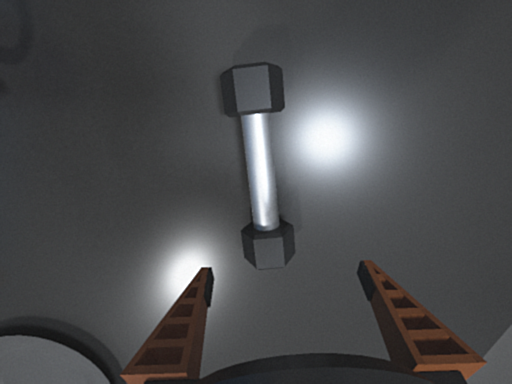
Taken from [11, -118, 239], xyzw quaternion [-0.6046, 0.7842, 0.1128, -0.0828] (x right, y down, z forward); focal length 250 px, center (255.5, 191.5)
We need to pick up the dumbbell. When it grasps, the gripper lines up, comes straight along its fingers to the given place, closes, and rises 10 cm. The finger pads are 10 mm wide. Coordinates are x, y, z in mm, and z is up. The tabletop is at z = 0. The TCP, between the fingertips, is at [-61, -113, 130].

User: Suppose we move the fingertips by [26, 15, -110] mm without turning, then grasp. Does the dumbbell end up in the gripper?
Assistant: Yes.

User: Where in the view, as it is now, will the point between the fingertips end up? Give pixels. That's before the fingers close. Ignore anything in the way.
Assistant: [249, 177]

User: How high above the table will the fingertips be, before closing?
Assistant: 20 mm

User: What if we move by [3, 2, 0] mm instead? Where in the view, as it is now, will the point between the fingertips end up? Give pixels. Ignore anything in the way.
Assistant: [280, 265]

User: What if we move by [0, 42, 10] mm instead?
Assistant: [200, 300]

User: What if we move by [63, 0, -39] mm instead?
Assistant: [253, 138]

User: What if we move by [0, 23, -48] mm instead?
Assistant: [245, 236]
